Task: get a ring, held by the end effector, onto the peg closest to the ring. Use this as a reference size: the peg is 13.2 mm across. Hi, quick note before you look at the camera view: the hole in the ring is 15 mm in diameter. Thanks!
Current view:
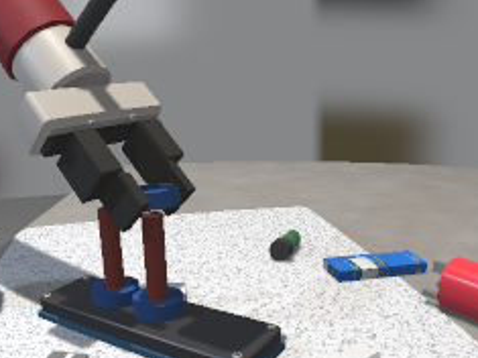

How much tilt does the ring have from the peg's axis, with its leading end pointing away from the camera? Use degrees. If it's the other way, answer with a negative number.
-3

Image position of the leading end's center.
[152, 205]

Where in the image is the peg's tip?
[151, 214]

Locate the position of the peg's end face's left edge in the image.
[140, 215]

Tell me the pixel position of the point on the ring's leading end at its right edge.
[180, 202]

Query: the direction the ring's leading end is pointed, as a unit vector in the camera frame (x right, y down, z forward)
[0.09, 0.93, 0.36]

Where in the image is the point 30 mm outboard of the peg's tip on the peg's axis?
[148, 163]

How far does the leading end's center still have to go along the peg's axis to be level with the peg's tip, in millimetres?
5.1 mm

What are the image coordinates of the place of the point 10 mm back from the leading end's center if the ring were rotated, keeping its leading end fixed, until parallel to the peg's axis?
[151, 188]

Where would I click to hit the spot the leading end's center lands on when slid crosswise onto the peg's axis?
[151, 206]

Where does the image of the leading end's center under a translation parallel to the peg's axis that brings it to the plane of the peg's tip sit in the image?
[153, 213]
